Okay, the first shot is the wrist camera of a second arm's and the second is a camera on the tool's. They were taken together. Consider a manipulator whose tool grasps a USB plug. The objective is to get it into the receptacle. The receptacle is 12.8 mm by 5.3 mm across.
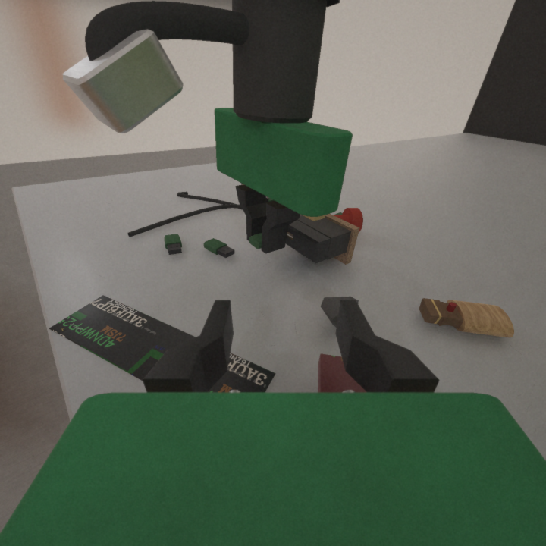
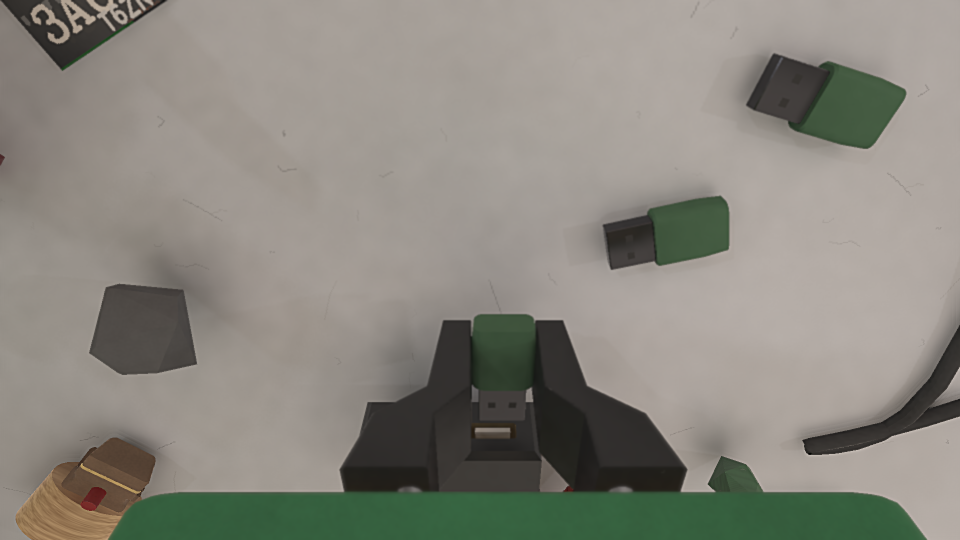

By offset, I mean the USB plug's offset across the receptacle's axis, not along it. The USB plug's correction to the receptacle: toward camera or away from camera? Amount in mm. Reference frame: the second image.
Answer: Away from camera, 1 mm.
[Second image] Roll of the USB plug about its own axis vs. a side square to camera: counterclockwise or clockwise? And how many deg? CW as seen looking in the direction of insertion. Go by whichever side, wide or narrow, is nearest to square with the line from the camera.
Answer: 3° counterclockwise
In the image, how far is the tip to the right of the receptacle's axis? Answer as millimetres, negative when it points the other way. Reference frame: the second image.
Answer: +2
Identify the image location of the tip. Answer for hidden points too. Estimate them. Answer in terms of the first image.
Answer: (281, 234)
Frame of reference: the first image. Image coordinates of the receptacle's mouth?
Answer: (288, 234)
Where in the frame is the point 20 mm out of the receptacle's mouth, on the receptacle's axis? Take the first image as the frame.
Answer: (271, 239)
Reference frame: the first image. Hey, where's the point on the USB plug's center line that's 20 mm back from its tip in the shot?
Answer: (263, 239)
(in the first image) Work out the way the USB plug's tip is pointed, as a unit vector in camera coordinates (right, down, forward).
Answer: [0.79, -0.30, 0.53]
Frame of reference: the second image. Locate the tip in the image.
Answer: (501, 414)
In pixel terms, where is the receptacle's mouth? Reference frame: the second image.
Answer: (492, 430)
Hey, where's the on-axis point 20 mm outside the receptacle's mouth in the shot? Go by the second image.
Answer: (493, 375)
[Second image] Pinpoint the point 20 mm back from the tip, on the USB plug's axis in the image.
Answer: (503, 356)
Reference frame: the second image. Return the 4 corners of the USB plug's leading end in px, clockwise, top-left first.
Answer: (478, 408), (523, 408), (524, 420), (478, 420)
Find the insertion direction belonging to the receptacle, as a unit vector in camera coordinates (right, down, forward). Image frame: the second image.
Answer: [0.00, 0.85, 0.52]
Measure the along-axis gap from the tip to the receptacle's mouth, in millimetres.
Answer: 7
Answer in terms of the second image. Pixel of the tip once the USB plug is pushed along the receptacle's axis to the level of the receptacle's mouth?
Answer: (500, 432)
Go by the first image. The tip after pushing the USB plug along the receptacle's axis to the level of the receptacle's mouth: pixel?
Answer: (287, 233)
